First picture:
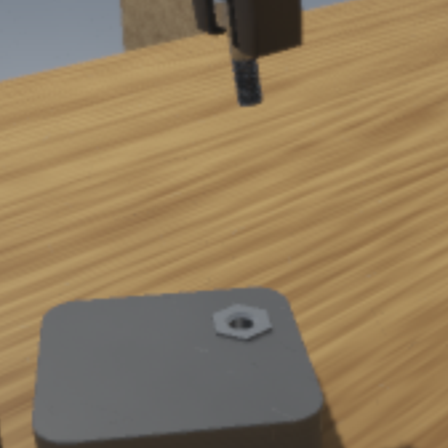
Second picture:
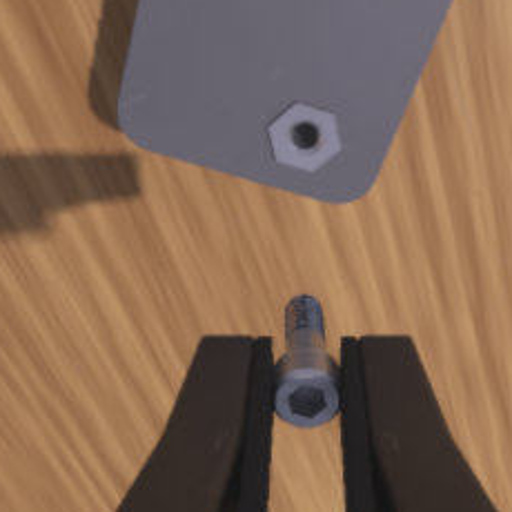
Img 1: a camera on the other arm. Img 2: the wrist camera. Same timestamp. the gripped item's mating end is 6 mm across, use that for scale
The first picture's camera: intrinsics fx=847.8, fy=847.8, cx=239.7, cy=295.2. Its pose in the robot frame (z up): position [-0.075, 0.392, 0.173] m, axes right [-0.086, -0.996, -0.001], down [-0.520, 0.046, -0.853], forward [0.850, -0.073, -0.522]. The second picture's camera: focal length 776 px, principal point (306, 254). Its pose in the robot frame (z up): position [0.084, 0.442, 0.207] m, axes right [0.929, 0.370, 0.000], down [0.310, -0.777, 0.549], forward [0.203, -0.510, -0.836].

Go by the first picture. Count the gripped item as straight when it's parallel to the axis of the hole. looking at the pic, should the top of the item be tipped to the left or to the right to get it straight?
right
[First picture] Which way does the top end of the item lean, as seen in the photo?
Left
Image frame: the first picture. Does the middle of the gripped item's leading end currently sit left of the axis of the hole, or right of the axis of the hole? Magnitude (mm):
Right, 2.0 mm
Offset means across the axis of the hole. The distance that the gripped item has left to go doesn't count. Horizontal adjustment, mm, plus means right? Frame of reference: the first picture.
-2.0 mm
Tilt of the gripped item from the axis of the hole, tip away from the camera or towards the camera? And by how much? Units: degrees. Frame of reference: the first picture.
Away, 3°
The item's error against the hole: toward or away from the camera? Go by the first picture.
Away
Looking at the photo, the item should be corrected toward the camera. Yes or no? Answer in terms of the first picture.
Yes
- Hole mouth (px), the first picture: (241, 320)
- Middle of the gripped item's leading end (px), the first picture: (250, 102)
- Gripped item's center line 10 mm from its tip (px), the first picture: (244, 59)
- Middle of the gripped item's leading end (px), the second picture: (303, 310)
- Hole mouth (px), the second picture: (304, 138)
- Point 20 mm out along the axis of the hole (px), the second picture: (304, 181)
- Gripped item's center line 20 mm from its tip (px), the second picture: (306, 382)
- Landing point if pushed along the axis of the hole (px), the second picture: (304, 147)
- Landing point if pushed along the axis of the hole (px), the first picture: (249, 318)
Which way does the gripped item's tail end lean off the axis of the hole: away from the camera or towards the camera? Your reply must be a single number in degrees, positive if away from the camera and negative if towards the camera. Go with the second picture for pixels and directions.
-9
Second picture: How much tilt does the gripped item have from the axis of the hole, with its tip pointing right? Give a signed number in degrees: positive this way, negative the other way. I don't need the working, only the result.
-1
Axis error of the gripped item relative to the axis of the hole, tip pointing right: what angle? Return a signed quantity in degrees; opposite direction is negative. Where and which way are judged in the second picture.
-1
